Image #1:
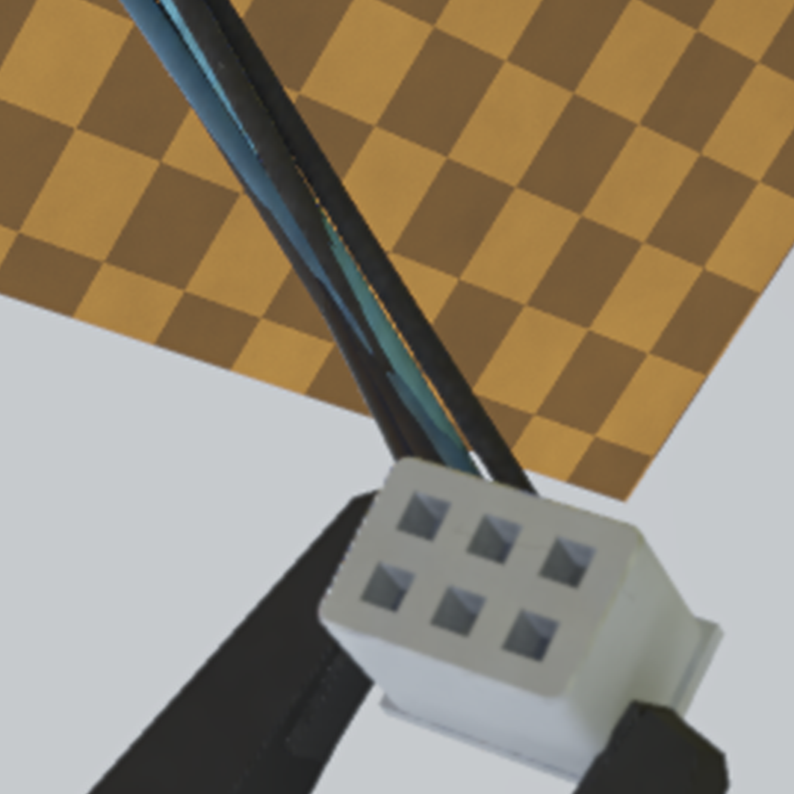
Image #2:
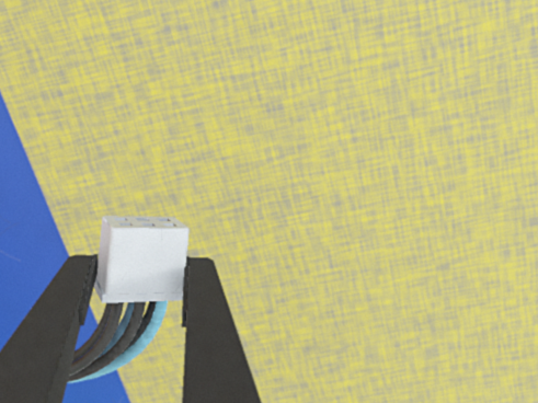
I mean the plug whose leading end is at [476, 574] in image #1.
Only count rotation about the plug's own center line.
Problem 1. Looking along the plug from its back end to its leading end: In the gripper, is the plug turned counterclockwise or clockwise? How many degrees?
clockwise, 19.5 deg

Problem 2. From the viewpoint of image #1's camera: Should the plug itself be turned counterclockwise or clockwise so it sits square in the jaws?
clockwise
